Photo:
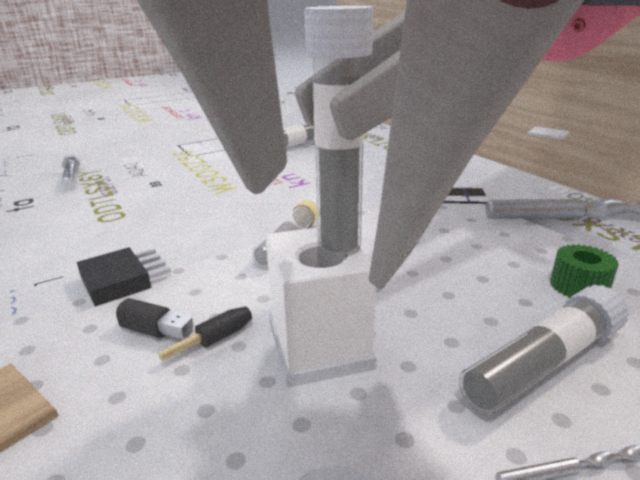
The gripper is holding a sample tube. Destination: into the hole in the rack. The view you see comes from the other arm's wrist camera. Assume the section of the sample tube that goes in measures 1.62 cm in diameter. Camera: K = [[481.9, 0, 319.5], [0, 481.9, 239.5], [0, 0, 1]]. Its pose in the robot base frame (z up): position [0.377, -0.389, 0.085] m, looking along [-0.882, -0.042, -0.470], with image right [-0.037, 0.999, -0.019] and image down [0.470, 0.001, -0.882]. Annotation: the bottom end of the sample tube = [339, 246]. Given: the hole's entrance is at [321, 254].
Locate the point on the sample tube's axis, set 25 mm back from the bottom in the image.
[339, 183]

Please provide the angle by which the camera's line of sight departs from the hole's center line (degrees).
60

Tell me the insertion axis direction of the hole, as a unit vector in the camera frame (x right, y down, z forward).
[0.02, 0.88, 0.47]

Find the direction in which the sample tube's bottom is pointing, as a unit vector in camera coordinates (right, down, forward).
[0.02, 0.88, 0.47]

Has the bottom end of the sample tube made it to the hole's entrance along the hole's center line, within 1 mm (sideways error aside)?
Yes

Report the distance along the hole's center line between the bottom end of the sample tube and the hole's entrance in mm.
0.2 mm

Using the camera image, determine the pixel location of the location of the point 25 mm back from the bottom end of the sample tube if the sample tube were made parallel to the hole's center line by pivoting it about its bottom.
[339, 183]

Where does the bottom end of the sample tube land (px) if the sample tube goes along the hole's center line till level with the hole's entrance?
[339, 246]

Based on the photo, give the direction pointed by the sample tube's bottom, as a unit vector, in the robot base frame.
[0.00, 0.00, -1.00]

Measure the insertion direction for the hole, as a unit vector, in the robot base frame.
[0.00, 0.00, -1.00]

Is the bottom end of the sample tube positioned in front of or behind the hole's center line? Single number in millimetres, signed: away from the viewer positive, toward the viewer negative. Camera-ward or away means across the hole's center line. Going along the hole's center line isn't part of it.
5.4

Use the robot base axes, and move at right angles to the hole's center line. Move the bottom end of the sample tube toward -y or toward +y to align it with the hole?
-y

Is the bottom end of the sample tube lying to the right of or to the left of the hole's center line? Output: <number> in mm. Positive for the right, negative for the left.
6.7

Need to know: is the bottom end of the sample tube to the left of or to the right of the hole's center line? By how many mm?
6.7 mm right

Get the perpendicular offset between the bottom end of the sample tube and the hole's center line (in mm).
8.6
